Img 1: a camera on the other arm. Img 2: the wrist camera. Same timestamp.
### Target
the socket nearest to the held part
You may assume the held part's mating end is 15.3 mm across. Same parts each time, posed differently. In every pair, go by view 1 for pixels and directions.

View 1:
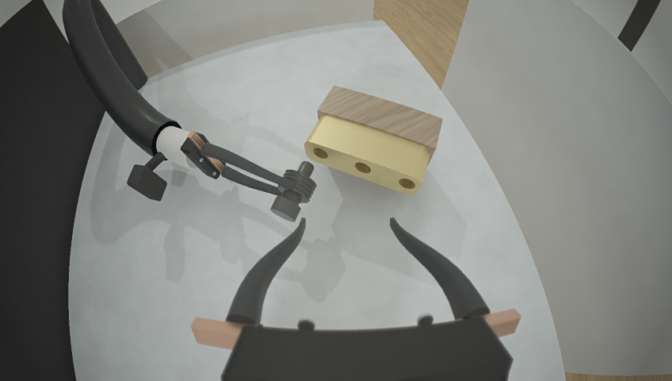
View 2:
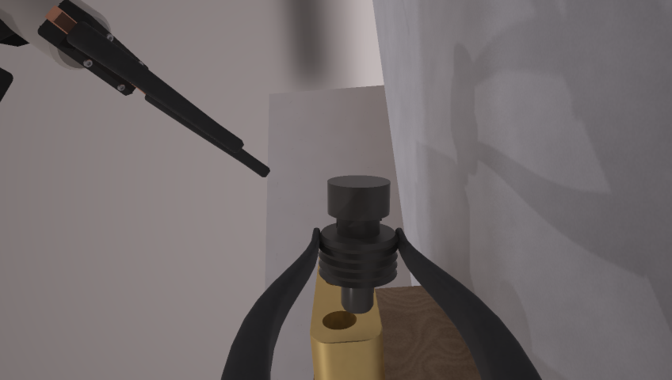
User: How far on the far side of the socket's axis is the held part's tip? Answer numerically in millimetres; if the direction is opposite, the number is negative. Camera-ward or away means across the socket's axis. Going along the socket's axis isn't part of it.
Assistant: 12.0

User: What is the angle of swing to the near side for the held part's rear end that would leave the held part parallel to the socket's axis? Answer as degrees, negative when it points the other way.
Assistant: 4

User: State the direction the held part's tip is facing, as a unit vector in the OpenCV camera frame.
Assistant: [0.39, -0.86, 0.34]

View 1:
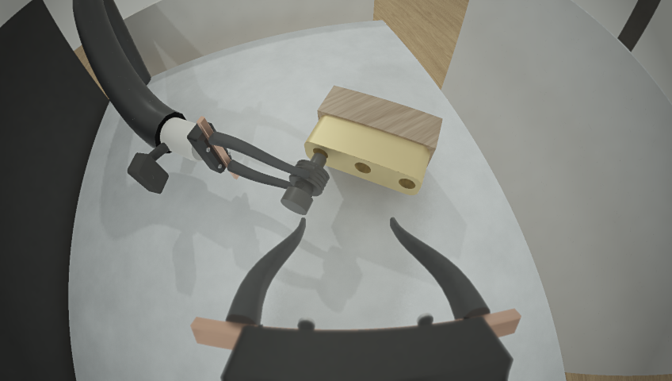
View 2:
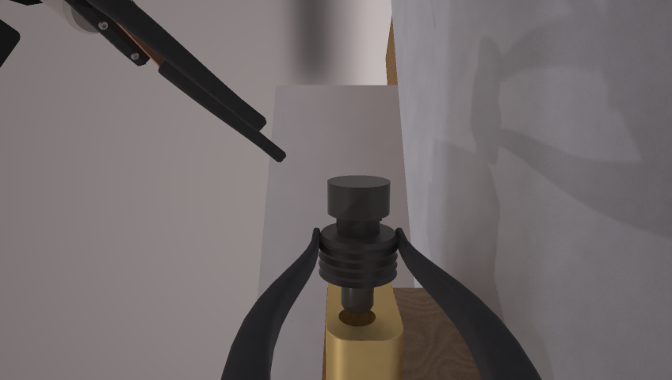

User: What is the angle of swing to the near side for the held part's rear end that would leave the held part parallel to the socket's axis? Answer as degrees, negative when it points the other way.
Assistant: 0

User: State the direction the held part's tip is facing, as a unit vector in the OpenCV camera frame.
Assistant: [0.39, -0.82, 0.41]

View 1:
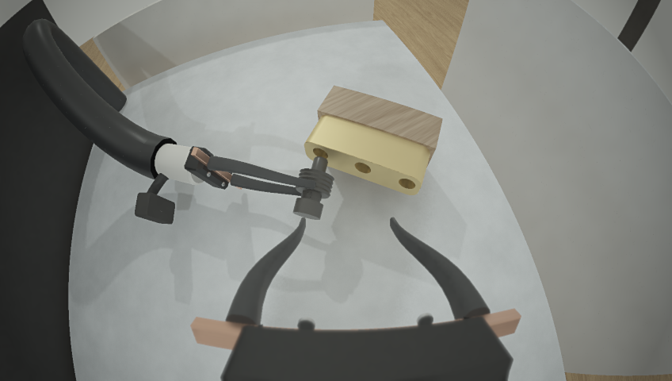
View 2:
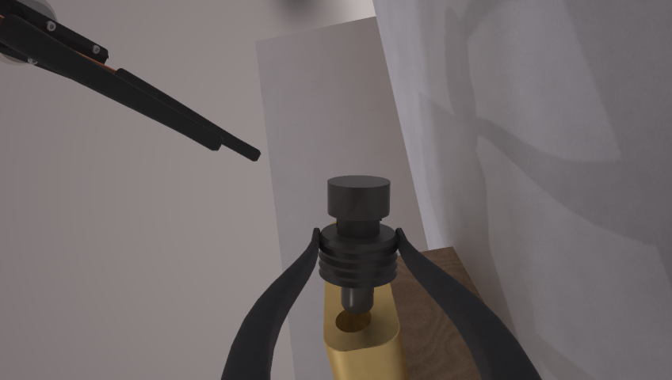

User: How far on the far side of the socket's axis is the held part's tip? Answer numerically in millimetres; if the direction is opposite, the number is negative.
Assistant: 1.7

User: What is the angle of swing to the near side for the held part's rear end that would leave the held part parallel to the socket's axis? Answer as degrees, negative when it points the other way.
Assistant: 7

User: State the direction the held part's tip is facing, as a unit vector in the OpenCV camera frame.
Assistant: [0.22, -0.94, 0.26]
